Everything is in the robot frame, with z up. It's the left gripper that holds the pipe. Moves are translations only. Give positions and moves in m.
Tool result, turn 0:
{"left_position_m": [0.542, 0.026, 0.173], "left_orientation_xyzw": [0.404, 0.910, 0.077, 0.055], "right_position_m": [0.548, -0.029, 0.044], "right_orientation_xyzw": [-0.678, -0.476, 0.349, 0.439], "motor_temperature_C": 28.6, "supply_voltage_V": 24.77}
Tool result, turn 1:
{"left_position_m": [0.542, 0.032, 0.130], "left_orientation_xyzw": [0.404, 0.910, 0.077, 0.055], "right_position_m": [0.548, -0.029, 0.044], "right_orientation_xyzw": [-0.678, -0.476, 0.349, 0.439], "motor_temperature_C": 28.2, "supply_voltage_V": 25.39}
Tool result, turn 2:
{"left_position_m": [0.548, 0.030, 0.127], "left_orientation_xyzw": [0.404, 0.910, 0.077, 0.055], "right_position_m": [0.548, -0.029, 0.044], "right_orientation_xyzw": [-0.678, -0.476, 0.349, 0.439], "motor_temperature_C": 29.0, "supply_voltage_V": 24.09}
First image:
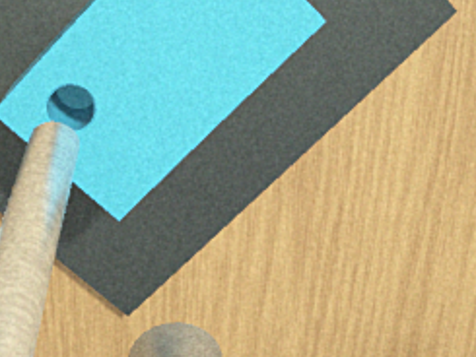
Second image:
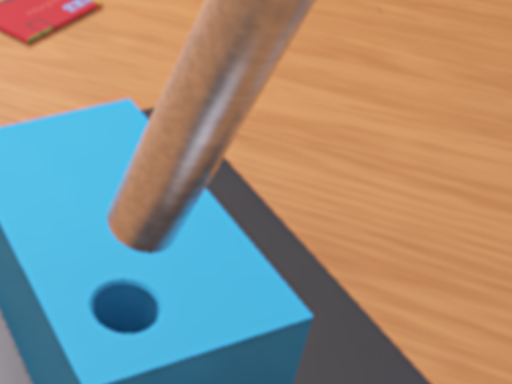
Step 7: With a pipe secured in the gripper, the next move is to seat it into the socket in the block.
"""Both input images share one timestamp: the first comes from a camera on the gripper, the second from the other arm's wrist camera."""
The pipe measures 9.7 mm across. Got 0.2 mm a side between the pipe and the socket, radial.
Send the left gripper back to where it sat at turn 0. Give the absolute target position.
[0.542, 0.026, 0.173]

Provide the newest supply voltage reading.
24.09 V

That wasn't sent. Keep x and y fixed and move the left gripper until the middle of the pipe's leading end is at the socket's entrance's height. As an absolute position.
[0.548, 0.030, 0.109]
